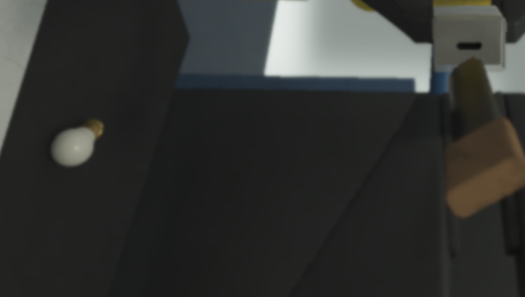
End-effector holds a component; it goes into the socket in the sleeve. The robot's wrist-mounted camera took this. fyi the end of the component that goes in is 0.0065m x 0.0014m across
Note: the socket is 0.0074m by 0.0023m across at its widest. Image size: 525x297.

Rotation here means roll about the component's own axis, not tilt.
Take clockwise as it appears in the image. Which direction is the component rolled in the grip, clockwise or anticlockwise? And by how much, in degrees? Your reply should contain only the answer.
31 degrees anticlockwise
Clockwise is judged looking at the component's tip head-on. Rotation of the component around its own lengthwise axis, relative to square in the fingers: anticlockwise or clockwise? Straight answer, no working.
Clockwise
